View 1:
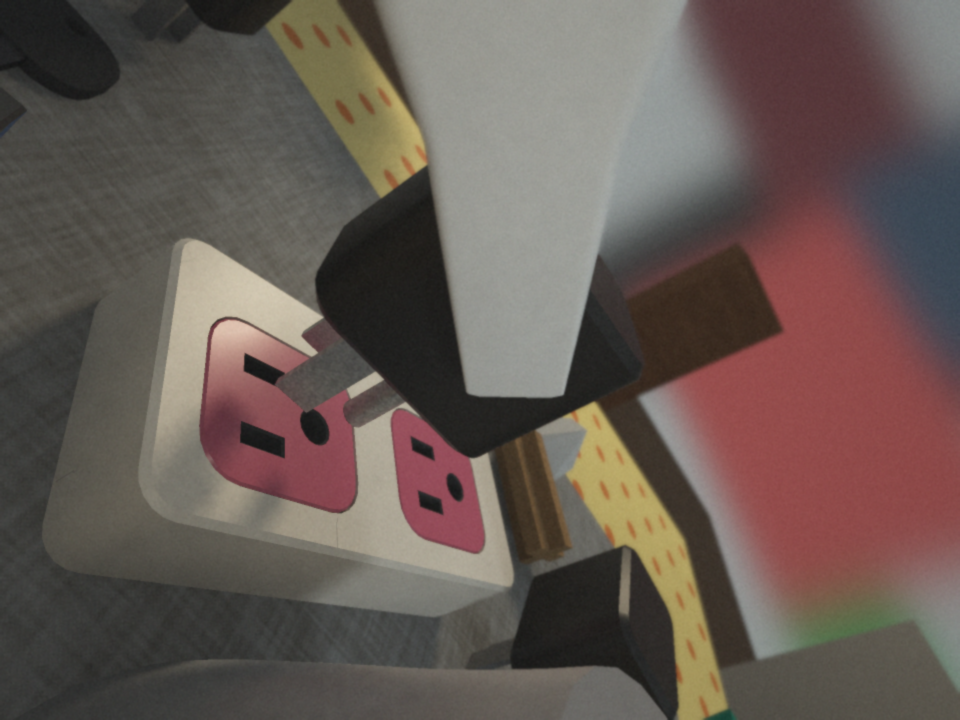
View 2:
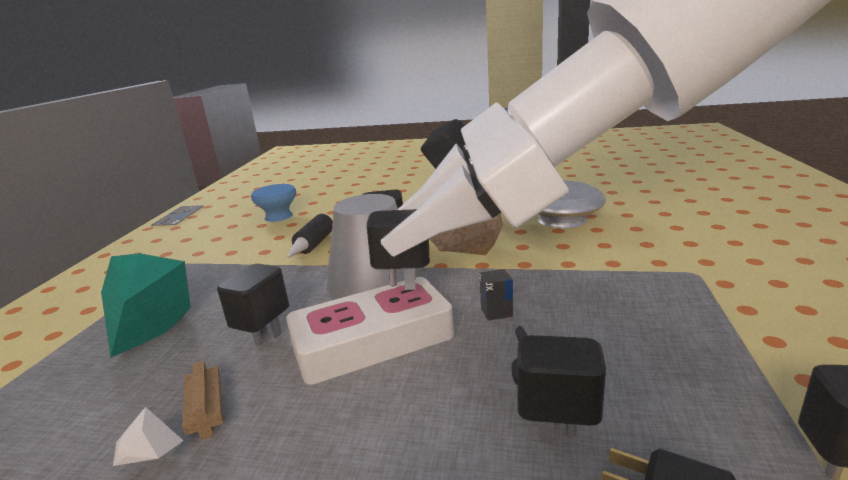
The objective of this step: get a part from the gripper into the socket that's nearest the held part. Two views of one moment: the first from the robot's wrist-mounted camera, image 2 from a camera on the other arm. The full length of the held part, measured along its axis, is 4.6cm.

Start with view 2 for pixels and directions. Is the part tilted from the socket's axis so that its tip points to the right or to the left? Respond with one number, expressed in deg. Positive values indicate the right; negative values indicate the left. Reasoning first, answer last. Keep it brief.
Tip at (402, 284)
30 mm back along its center line: (399, 240)
If it were straight, that would be at (397, 241)
The difference has a component of 1.8 px to the right
At about 1.67 px/mm, that's 1.8 / 1.67 = 1.1 mm
Its back end leans asin(1.1 / 30) = 2° that way, so its tip points to the left
=> -2
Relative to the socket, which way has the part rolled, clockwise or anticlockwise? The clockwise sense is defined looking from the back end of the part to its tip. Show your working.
Across its tip, its midline runs from (389, 285) to (415, 284)
Matched to the socket, that would run from (390, 287) to (414, 282)
So it's rolled about 24° clockwise
=> clockwise
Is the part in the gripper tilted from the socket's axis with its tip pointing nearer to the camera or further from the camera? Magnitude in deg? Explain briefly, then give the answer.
If it were straight, the part would be seen about 62° from end-on
It's seen about 62° from end-on
Its back end leans 62 - 62 = 0°
=> 0°
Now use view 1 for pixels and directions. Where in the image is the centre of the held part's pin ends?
(326, 392)
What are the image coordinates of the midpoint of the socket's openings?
(289, 415)
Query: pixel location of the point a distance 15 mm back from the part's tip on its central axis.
(397, 349)
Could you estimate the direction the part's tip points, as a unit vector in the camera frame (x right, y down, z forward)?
[-0.81, 0.45, 0.37]
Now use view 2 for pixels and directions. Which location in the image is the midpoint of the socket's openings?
(403, 297)
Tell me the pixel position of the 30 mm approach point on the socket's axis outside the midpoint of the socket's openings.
(398, 254)
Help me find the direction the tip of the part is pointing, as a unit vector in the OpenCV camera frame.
[0.05, 0.92, 0.39]
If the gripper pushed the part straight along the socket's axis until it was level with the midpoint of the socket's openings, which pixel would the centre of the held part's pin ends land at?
(403, 297)
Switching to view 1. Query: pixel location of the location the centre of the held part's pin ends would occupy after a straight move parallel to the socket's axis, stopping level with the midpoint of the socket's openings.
(286, 414)
